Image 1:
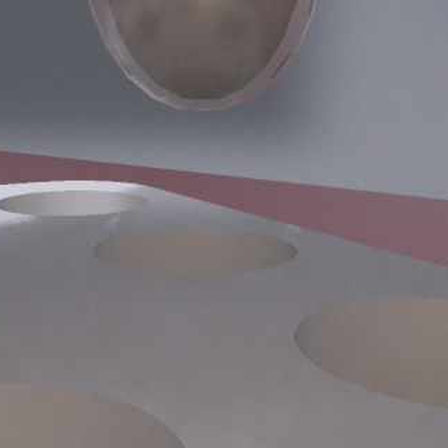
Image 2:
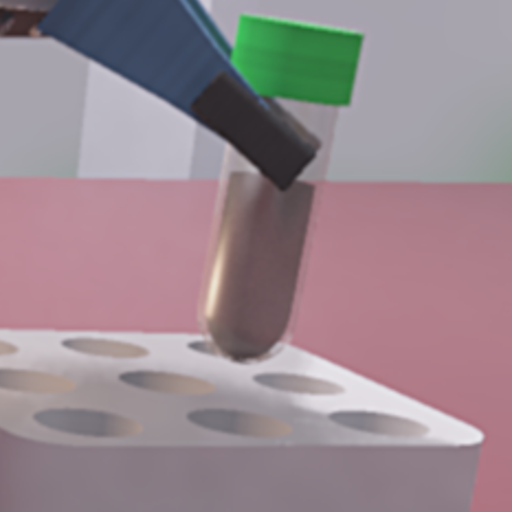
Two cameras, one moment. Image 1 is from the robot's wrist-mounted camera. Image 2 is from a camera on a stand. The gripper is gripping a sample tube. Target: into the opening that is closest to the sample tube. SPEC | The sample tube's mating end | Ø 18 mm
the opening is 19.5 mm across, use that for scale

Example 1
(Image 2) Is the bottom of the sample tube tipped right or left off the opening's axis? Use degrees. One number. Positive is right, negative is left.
-3

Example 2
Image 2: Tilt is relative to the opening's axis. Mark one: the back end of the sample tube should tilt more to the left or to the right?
left

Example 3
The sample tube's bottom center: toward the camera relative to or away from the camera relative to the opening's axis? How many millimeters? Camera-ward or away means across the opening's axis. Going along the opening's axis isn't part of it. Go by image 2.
0 mm

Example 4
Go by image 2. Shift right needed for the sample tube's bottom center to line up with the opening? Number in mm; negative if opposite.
+2

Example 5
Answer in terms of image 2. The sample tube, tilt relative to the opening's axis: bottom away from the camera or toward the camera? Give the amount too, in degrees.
Away, 1°
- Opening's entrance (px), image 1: x=195, y=247
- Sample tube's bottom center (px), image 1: x=201, y=110
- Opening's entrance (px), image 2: x=239, y=422
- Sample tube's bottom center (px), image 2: x=238, y=361
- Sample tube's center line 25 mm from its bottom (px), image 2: x=264, y=225
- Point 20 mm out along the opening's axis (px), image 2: x=254, y=315
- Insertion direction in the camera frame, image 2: [-0.11, 0.96, 0.27]
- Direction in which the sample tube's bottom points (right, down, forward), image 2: [-0.15, 0.95, 0.29]
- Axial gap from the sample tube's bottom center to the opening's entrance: 11 mm
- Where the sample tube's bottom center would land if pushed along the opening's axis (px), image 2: x=230, y=422
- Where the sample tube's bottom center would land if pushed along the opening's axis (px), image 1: x=201, y=251

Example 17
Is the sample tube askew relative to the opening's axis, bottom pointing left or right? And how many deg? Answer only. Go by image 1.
Left, 1°
